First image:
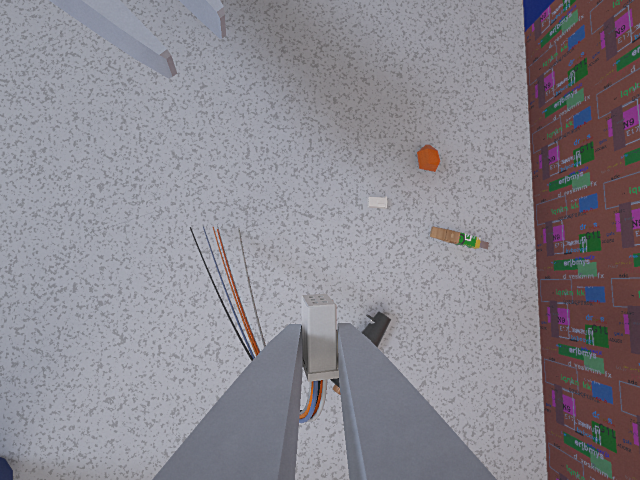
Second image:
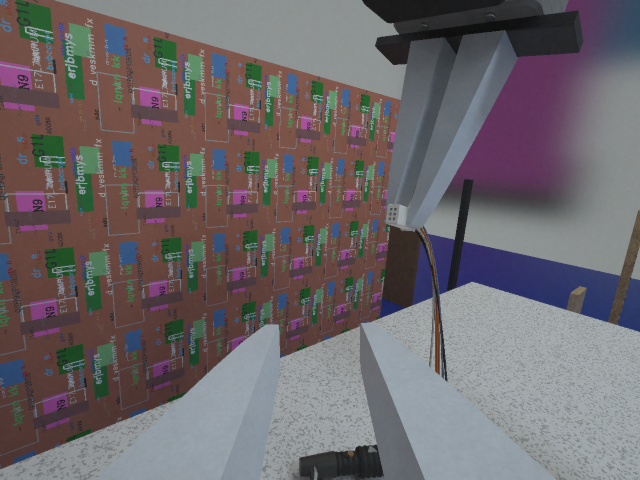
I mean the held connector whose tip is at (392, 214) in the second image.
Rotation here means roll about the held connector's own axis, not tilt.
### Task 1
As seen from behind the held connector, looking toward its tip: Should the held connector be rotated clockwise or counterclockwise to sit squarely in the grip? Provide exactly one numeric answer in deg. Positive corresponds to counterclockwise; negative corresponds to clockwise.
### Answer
+12

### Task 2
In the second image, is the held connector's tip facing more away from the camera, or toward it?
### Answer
toward

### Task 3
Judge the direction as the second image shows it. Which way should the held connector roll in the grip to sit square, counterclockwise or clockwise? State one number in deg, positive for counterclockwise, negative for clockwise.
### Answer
-12

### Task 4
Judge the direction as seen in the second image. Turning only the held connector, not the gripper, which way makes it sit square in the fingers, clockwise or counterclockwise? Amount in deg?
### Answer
12° clockwise
